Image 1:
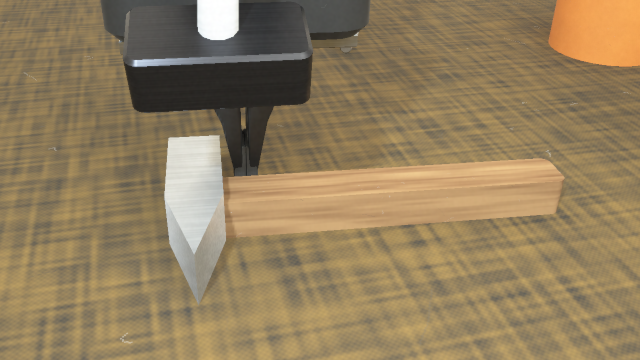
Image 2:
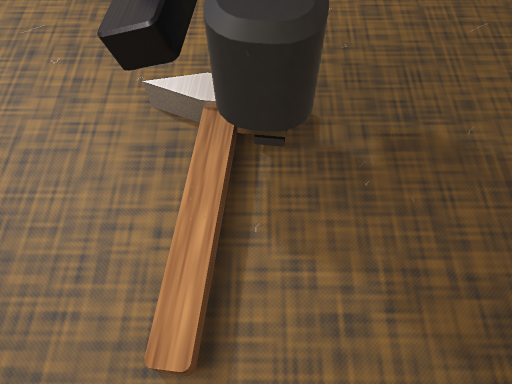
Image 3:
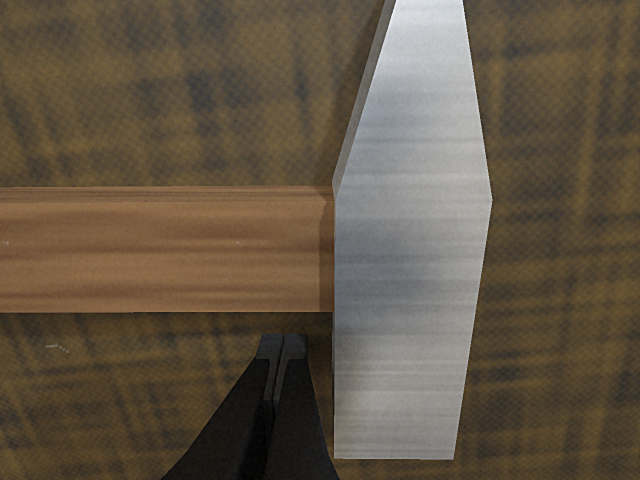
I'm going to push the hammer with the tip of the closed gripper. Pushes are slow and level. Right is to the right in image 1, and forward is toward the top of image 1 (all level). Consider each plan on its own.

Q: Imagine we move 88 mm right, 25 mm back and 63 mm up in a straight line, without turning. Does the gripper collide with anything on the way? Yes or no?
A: No

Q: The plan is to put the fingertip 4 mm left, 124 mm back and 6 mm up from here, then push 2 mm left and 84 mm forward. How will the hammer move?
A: It slides along with almost no turn.

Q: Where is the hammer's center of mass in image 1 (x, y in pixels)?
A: (216, 199)

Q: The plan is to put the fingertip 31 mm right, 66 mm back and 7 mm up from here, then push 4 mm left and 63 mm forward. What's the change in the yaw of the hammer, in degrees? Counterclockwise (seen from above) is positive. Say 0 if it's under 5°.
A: 45

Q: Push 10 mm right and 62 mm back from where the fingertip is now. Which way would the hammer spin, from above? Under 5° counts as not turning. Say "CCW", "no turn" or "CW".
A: CW

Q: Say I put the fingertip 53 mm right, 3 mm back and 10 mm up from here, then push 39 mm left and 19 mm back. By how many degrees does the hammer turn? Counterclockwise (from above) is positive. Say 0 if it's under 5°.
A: -15

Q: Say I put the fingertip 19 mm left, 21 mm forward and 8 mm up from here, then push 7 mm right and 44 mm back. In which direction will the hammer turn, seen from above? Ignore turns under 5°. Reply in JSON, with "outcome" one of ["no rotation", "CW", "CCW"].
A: {"outcome": "no rotation"}
